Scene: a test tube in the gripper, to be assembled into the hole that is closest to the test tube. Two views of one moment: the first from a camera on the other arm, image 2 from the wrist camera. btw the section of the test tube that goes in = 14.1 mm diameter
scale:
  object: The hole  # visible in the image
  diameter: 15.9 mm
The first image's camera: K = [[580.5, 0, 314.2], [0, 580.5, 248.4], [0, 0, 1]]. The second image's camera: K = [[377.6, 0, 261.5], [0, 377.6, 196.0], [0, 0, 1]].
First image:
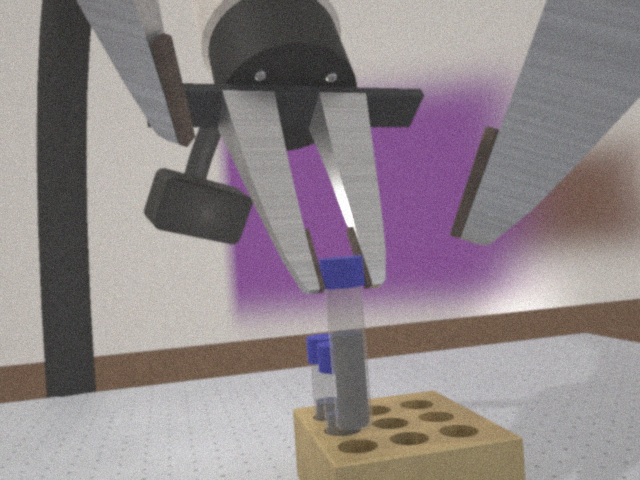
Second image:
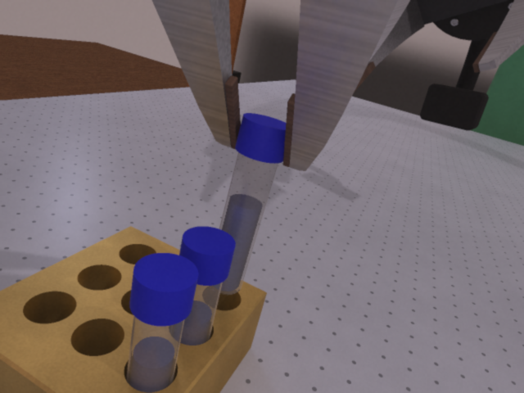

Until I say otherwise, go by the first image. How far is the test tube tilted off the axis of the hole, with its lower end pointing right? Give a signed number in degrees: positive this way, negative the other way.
1
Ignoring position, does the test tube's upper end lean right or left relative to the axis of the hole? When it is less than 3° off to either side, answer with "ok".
ok
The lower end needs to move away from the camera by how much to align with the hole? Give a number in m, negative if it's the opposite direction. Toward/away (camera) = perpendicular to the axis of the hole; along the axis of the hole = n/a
-0.0015
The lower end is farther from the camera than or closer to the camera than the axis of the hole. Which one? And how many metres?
farther, 0.0015 m
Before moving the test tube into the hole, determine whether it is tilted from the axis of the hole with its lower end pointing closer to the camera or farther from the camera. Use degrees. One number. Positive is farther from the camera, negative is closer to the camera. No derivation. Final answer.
2
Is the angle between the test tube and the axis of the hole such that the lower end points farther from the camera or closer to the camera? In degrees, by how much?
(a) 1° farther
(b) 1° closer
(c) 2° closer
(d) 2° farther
d
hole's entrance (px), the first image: (357, 446)
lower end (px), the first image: (354, 425)
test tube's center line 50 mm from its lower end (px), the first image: (344, 299)
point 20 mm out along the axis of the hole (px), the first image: (354, 395)
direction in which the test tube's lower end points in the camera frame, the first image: [0.09, 1.00, 0.04]
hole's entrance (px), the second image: (221, 296)
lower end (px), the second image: (223, 284)
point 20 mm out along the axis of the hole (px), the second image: (231, 256)
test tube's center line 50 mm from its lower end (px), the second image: (255, 167)
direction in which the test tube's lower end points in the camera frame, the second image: [-0.26, 0.89, 0.38]
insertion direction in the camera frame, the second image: [-0.23, 0.89, 0.40]
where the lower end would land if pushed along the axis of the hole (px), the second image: (220, 299)
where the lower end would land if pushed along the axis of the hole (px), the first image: (356, 444)
